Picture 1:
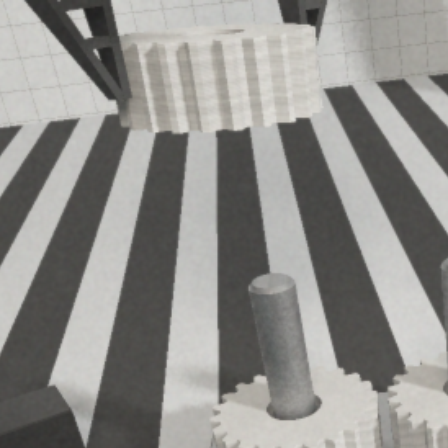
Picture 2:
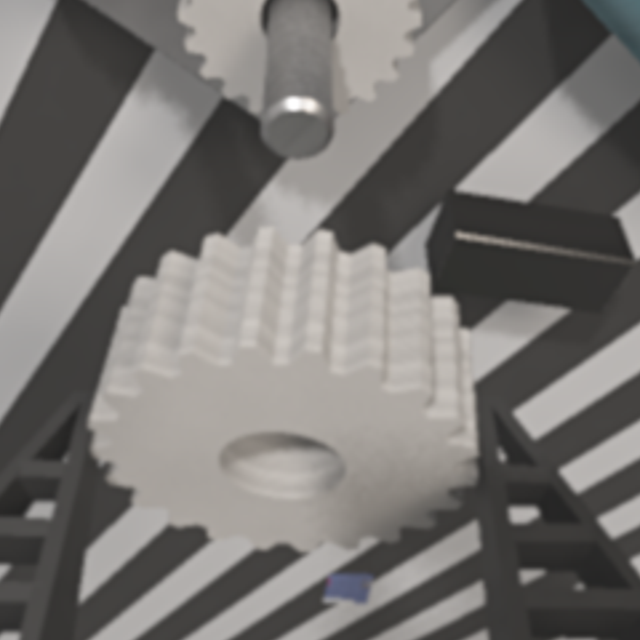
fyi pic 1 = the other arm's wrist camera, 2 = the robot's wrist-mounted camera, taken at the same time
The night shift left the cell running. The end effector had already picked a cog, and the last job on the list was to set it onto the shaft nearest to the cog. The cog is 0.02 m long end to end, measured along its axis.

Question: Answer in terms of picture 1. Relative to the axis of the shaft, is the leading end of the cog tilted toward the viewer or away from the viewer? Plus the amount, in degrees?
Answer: 4° toward
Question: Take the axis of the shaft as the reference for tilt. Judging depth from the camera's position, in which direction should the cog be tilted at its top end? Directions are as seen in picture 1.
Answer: Toward the camera's position
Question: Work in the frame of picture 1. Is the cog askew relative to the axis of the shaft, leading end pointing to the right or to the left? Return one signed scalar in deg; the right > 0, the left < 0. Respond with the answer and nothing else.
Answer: -3
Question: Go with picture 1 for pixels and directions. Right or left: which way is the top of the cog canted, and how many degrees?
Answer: Right, 3 degrees
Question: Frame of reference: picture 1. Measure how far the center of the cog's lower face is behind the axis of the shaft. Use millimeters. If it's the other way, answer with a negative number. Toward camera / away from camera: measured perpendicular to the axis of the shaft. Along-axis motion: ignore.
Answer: 7
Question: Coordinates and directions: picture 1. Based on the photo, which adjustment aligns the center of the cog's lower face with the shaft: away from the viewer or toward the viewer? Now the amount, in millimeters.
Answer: 7 mm toward
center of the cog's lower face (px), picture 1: (223, 114)
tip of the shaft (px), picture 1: (271, 280)
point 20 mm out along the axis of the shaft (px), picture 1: (258, 212)
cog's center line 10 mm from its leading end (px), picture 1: (216, 73)
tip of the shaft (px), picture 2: (297, 134)
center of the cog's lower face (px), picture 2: (294, 353)
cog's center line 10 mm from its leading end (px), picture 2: (288, 408)
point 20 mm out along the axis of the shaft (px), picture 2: (296, 205)
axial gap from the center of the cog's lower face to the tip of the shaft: 45 mm
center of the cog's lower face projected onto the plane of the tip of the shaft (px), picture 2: (298, 170)
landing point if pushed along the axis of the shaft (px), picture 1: (254, 274)
